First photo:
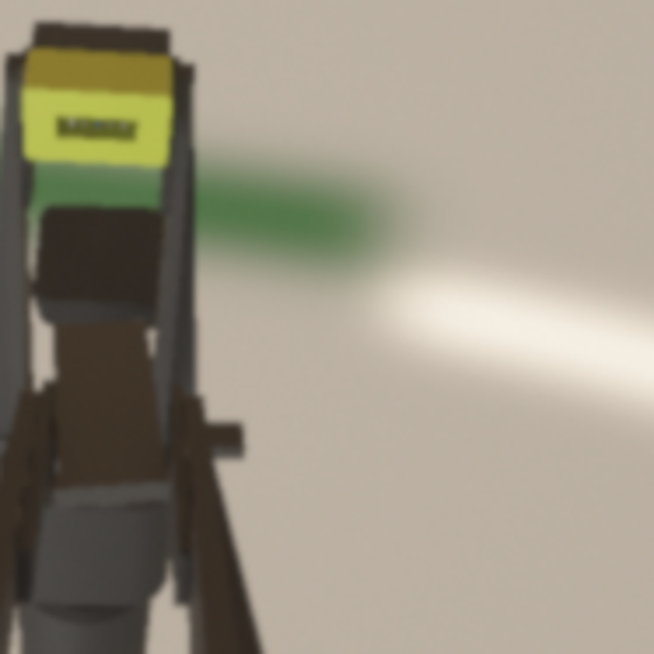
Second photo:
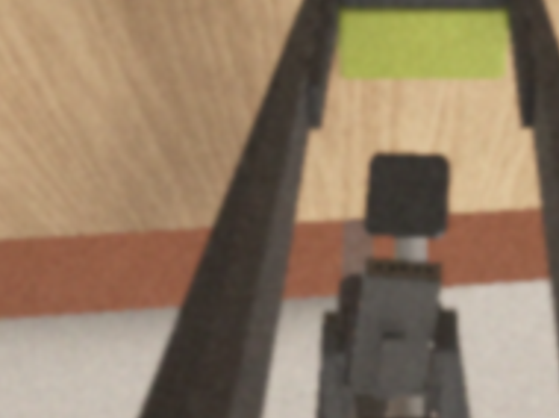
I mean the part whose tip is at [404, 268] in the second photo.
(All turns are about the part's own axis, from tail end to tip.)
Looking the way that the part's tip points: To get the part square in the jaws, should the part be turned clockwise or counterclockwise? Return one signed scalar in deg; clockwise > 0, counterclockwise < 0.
-1
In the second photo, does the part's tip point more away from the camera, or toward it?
toward
